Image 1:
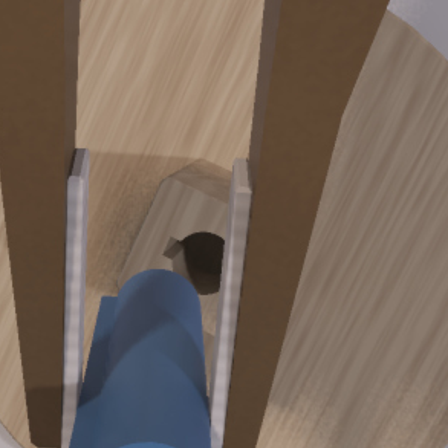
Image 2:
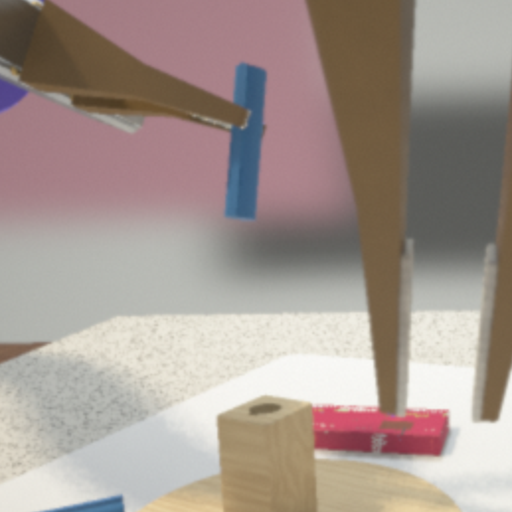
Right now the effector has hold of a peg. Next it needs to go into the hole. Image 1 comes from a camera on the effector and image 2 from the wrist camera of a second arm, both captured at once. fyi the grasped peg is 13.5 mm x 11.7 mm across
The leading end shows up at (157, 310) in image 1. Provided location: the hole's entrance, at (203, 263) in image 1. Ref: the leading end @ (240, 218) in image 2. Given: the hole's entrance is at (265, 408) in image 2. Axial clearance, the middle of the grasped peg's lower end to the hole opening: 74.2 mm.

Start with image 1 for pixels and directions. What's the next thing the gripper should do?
Swing the peg's tail end 9° left and 5° up in the image, pivoting on its leading end. Turn it 20° clockwise, as seen from its tail end. Shift the peg 3.4 mm left and 6.3 mm down in the image. Then guide it straight in.
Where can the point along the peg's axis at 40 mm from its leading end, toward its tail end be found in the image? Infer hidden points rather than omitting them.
(151, 429)
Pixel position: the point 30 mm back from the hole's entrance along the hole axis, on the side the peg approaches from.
(181, 292)
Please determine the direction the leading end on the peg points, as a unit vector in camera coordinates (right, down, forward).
[0.07, -0.27, 0.96]
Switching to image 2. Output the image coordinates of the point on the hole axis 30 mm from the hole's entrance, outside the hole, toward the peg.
(260, 334)
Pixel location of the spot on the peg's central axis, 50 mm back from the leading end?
(250, 86)
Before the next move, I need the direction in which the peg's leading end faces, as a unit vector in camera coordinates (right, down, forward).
[-0.08, 1.00, 0.03]
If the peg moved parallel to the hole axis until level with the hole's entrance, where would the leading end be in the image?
(252, 405)
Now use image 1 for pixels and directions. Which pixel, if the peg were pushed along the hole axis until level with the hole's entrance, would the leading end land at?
(221, 232)
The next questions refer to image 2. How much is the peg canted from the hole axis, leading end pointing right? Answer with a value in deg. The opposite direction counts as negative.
-8
